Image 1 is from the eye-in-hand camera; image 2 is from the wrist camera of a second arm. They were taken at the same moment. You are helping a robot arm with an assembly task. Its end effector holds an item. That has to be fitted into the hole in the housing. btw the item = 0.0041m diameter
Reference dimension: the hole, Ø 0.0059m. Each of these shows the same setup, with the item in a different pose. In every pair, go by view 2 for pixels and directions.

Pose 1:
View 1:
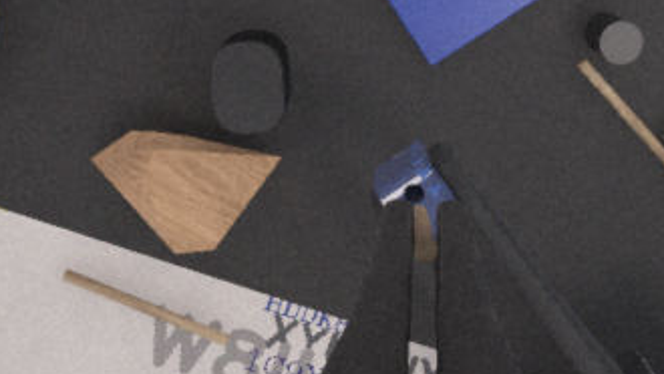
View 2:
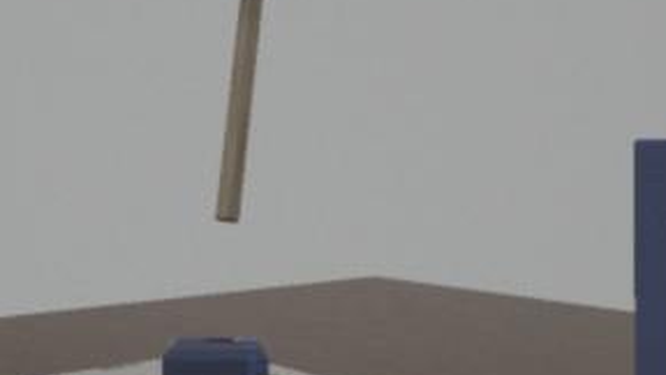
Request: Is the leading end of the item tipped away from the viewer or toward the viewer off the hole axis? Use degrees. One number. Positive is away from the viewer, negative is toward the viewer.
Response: -10

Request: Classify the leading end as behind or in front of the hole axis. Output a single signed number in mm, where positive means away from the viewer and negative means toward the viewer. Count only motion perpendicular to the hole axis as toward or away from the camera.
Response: 0.1
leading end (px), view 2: [227, 220]
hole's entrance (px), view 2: [220, 340]

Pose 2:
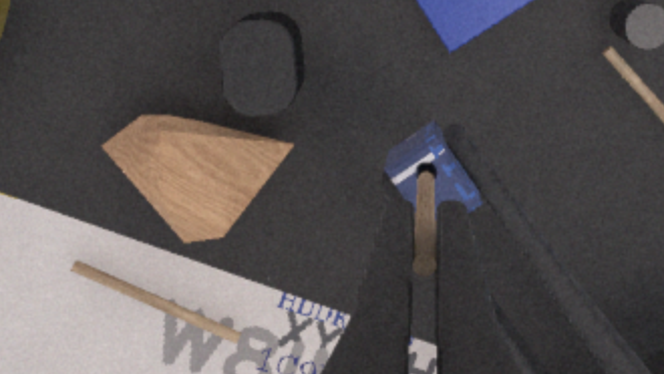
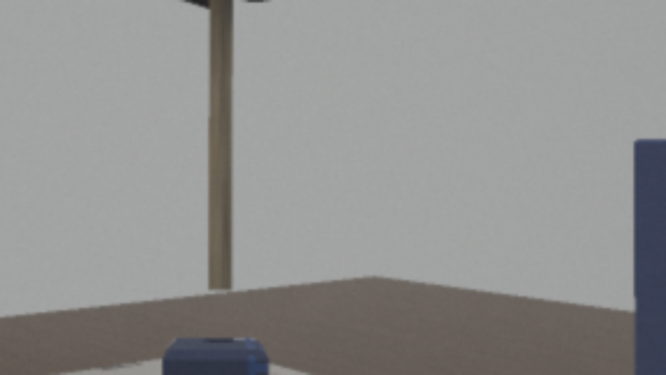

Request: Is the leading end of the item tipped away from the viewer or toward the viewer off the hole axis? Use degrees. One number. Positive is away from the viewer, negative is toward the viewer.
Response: 0

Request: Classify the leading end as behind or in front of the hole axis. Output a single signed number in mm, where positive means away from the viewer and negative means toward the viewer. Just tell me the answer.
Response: 0.0
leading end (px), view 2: [220, 290]
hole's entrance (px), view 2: [220, 340]

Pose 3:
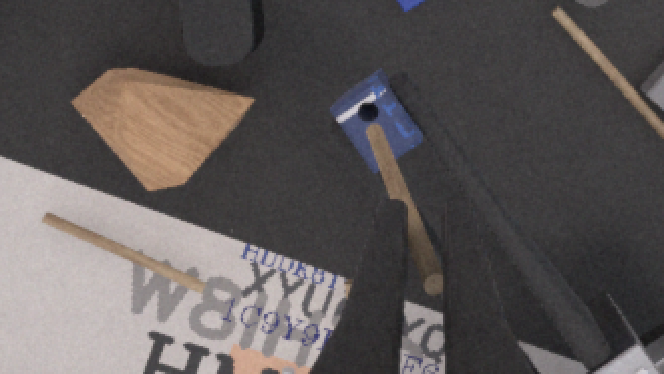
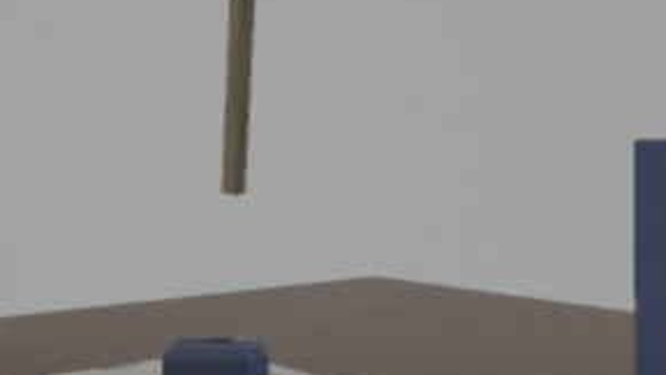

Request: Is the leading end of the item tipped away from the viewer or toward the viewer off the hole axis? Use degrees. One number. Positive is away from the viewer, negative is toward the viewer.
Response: 20

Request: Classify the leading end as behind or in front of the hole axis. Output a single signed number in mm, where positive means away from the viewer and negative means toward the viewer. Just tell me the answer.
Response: -2.9
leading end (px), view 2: [233, 191]
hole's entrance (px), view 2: [220, 340]
